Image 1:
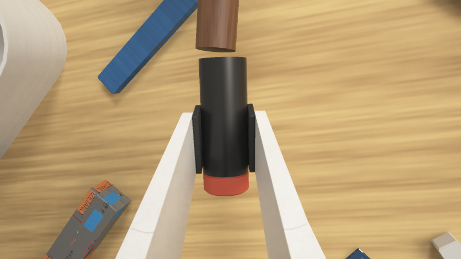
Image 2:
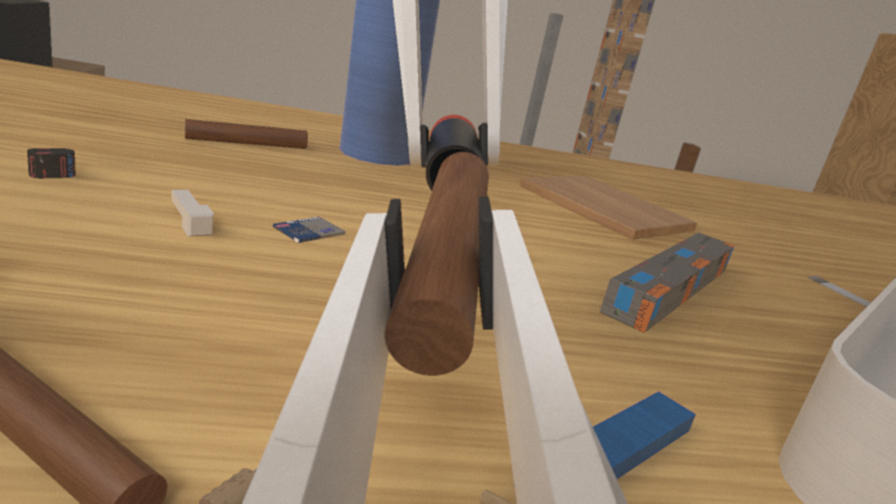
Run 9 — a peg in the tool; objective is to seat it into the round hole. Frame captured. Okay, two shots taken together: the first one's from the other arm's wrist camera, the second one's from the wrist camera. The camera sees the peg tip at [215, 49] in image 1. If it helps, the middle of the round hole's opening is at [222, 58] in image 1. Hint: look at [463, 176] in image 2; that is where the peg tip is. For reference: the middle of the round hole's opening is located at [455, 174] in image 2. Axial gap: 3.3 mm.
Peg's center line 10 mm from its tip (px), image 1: [217, 22]
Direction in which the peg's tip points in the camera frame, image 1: [-0.06, 0.99, 0.13]
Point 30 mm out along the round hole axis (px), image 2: [456, 205]
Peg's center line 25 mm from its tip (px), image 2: [457, 205]
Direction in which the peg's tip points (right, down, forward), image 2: [0.09, -0.41, 0.91]
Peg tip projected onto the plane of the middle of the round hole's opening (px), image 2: [463, 173]
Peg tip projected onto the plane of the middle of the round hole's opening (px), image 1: [215, 58]
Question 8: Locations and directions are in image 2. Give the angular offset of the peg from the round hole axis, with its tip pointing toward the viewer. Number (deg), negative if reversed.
1
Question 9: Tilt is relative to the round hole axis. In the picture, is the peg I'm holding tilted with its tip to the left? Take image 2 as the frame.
No
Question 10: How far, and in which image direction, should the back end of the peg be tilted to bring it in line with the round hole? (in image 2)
5° to the right
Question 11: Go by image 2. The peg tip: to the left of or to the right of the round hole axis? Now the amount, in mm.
Right, 3 mm
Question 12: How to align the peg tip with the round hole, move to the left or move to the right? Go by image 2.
Left
